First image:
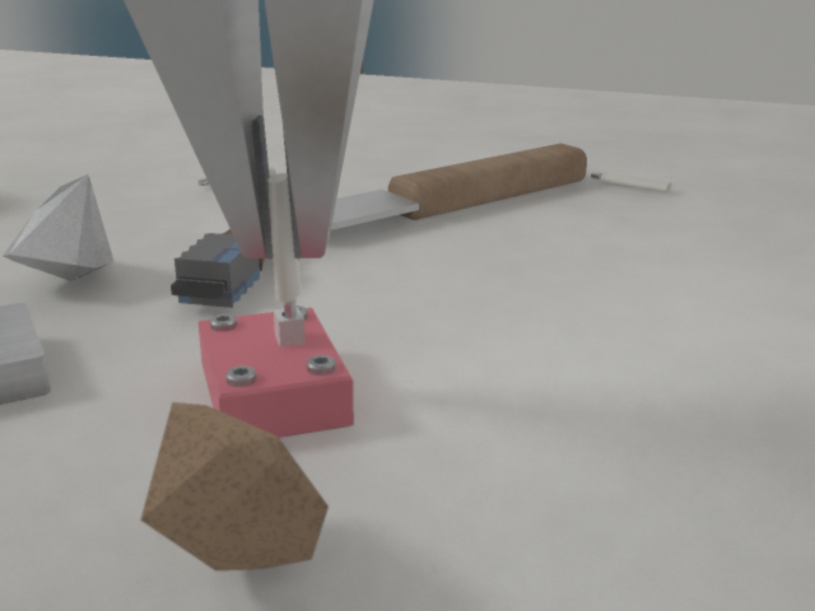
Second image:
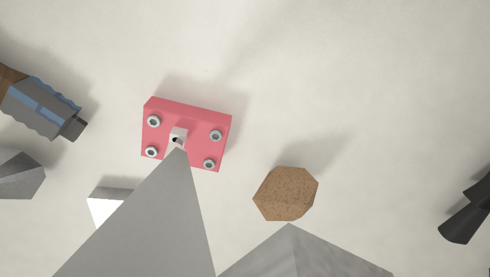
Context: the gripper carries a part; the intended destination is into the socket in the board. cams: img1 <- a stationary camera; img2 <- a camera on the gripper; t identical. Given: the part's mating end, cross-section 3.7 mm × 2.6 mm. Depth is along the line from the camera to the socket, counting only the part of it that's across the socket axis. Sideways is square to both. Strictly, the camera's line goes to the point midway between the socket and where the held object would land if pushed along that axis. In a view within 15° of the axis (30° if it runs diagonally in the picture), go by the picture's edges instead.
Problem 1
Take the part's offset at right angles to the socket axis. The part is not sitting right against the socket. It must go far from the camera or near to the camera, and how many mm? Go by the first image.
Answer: Far from the camera, by 1.3 mm.
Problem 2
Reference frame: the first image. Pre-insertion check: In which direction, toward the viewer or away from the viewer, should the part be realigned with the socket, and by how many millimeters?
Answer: Away from the viewer, 1.3 mm
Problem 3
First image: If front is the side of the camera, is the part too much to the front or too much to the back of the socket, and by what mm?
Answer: Too much to the front, 1.3 mm.
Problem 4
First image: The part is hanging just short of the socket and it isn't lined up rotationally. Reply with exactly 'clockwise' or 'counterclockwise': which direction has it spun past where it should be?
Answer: clockwise
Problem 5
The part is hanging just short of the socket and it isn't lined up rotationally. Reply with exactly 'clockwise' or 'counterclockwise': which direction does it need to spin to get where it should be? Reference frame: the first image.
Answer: counterclockwise
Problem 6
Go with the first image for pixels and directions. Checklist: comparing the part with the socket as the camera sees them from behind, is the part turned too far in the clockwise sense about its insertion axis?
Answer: Yes
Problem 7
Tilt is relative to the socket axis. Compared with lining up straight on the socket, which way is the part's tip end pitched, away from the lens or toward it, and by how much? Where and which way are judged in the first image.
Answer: Away from the lens, 3°
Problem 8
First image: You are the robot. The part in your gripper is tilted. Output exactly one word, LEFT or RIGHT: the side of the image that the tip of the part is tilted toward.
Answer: RIGHT
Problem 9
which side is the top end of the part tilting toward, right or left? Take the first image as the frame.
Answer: left
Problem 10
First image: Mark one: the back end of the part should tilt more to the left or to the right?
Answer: right
